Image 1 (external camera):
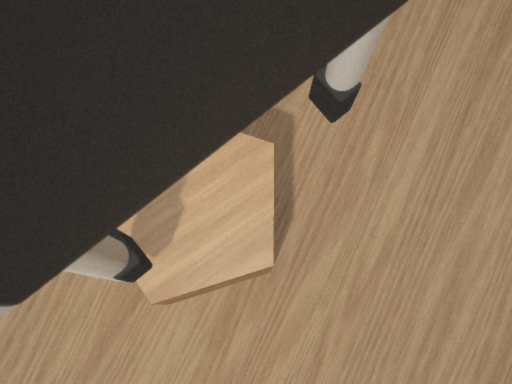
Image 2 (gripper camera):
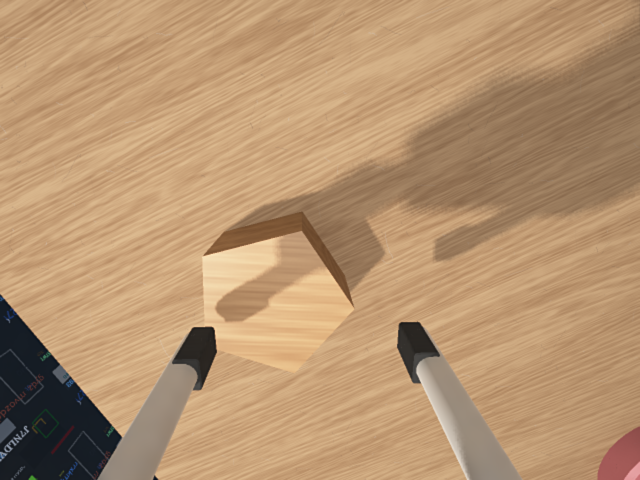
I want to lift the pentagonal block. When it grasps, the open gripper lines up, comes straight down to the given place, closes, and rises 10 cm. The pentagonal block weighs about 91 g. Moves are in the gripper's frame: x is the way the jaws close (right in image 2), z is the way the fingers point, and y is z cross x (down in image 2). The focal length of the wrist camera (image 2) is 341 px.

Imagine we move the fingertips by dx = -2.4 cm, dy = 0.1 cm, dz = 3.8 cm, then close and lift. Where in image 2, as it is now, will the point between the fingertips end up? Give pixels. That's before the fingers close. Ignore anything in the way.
[263, 301]

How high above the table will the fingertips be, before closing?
2.1 cm

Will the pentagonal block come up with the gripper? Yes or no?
No

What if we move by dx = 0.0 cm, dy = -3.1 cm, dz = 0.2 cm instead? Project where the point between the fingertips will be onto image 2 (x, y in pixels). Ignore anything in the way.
[306, 268]

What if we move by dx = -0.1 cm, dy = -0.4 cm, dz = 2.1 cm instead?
[305, 306]

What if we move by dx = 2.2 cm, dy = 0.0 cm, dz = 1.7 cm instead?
[354, 317]

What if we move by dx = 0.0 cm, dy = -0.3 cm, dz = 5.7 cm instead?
[306, 278]

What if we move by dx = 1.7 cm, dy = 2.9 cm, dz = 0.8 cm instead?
[343, 381]

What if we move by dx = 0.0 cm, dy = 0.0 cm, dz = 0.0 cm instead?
[306, 337]

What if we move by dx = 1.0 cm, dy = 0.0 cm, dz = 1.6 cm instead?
[327, 318]

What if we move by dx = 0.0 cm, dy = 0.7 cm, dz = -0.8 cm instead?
[308, 364]
